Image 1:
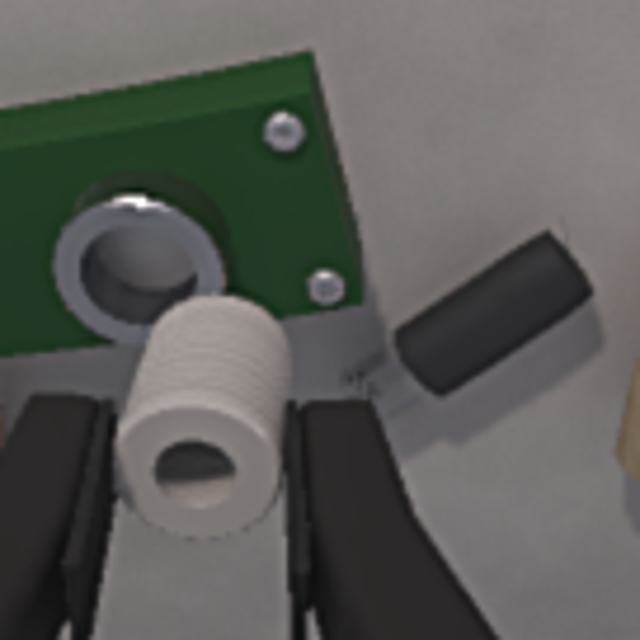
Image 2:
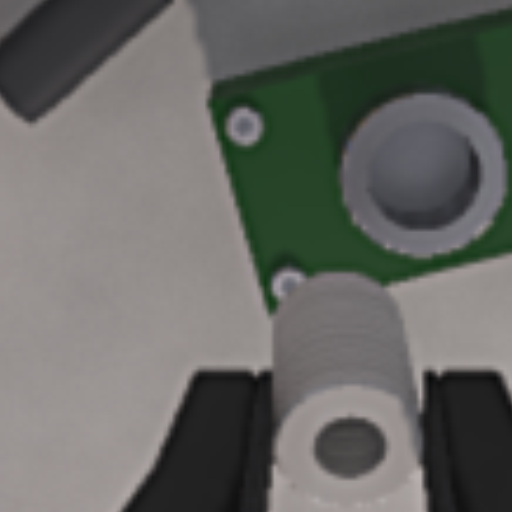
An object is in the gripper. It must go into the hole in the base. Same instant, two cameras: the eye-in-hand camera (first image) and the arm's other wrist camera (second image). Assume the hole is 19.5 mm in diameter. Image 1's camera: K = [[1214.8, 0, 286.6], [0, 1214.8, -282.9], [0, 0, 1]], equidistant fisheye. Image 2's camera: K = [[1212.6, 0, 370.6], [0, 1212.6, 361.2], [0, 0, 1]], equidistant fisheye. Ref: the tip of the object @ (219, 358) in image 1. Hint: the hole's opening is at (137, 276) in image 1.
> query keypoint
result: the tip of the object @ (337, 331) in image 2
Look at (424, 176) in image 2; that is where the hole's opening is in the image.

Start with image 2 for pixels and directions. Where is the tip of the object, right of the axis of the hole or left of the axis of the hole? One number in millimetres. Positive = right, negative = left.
-20.1

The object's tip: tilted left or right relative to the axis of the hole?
right

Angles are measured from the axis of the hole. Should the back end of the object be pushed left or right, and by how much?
Right, 3°

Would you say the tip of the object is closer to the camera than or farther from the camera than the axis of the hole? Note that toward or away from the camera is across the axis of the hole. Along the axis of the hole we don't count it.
farther

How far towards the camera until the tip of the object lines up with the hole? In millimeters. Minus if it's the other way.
6.1

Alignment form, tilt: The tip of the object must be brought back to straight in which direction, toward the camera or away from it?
The tip must be brought back 7° away from the camera.
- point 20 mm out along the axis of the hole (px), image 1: (117, 340)
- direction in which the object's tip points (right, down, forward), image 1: [0.03, 0.07, 1.00]
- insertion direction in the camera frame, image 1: [0.04, -0.06, 1.00]
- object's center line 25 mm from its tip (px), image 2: (347, 428)
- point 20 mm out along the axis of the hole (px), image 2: (441, 207)
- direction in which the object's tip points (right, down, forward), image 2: [-0.07, -0.50, 0.86]
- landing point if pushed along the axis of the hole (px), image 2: (323, 245)
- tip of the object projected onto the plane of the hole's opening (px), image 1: (243, 218)

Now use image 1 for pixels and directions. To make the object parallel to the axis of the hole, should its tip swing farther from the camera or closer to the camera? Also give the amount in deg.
closer, 7 degrees

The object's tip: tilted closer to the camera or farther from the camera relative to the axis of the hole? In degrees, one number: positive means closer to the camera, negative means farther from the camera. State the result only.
-7
